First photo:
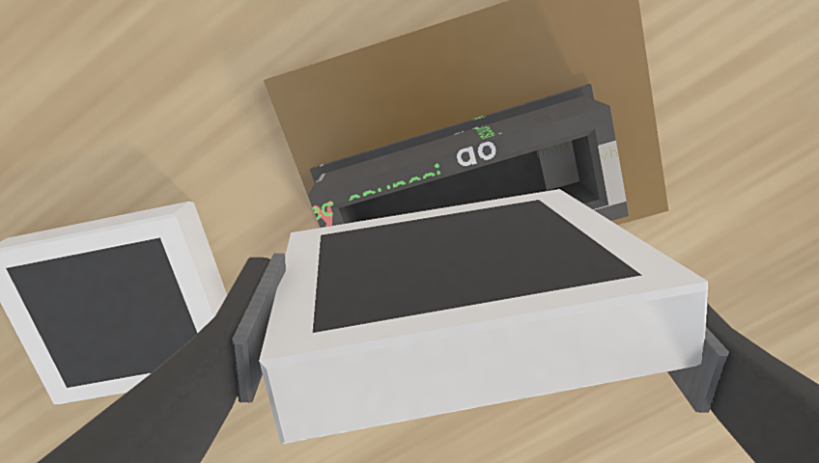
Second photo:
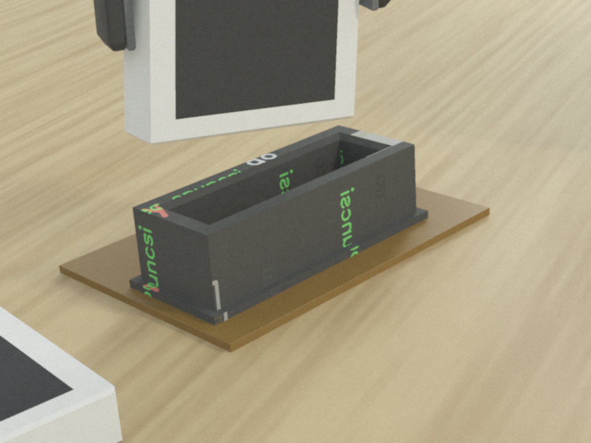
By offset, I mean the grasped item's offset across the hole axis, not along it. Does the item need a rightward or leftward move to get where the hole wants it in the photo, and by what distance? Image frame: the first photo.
Rightward, 9.1 mm

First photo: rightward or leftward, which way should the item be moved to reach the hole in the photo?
rightward

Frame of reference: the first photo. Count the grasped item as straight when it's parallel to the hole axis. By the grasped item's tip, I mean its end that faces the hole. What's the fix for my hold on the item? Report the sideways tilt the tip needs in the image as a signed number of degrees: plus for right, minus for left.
7.6°

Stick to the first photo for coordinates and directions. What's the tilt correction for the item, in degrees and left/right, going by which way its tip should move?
7.6° right

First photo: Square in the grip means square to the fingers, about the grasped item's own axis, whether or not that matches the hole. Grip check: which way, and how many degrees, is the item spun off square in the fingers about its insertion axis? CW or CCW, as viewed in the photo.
CCW 9.5°

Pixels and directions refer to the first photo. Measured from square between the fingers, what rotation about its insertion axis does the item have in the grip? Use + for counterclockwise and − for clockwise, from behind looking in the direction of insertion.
9.5°

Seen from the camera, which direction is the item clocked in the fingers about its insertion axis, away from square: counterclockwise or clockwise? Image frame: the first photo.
counterclockwise

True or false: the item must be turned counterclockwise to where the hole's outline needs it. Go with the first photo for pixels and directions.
True

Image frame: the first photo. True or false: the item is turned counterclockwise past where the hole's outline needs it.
False

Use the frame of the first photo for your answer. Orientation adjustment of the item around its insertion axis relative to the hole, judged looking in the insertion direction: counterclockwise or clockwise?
counterclockwise
